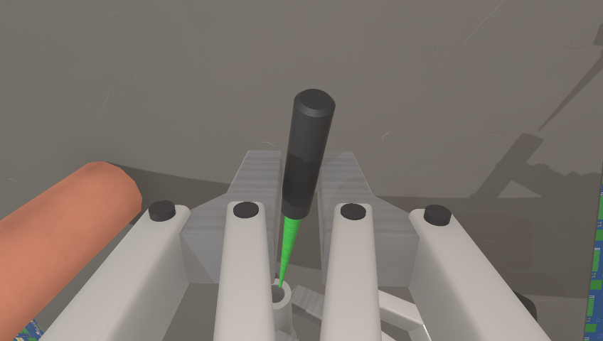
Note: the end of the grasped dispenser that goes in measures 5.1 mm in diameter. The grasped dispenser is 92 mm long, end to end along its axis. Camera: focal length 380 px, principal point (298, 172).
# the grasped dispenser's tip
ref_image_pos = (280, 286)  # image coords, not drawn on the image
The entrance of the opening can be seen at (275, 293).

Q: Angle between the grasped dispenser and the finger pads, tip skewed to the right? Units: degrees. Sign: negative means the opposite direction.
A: -6
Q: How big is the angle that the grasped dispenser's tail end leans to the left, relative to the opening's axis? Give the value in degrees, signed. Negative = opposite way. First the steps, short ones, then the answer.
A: Tip at (280, 286)
50 mm back along its center line: (293, 214)
If it were straight, that would be at (273, 213)
The difference has a component of 20.2 px to the right
At about 3.56 px/mm, that's 20.2 / 3.56 = 5.7 mm
Its tail end leans asin(5.7 / 50) = 7° that way, so its tip points to the left
Answer: -7
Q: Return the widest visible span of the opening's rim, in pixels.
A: 19 px
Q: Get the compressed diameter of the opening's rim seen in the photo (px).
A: 18 px
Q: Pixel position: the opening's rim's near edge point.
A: (276, 302)
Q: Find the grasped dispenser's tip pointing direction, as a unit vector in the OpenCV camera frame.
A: [-0.11, 0.63, 0.76]
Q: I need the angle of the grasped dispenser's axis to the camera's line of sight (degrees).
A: 23 degrees
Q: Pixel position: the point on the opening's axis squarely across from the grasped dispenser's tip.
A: (274, 288)
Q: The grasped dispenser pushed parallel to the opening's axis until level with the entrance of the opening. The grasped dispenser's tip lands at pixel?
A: (280, 291)
